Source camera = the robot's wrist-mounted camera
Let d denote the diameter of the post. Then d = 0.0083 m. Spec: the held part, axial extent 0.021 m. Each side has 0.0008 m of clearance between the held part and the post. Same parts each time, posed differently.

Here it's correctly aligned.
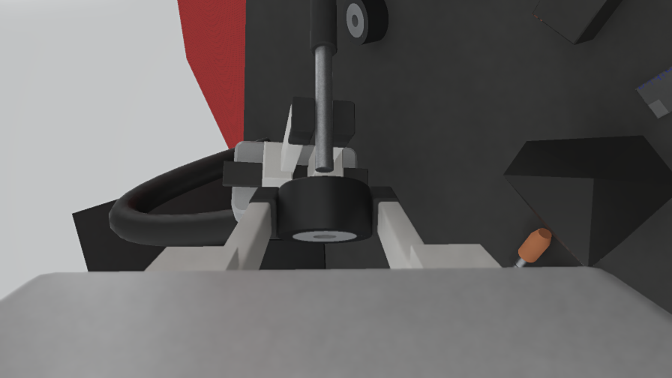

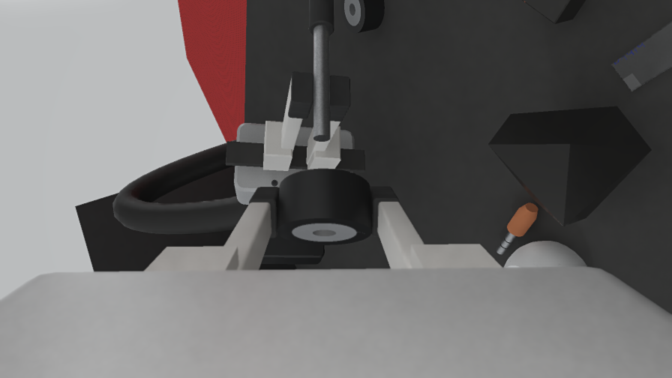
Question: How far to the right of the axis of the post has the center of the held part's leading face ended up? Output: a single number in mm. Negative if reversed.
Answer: 1

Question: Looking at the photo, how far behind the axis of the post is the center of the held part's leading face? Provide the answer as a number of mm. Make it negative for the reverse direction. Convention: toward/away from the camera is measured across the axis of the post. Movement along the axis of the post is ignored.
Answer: -8
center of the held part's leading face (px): (325, 187)
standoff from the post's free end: 27 mm

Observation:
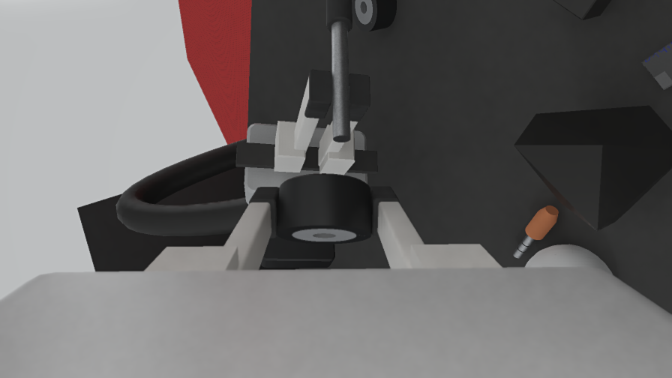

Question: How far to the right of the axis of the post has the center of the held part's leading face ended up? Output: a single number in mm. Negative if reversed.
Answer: -8

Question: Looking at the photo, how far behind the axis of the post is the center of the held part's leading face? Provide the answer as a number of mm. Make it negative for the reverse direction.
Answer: -1
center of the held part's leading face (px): (325, 188)
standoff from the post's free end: 24 mm
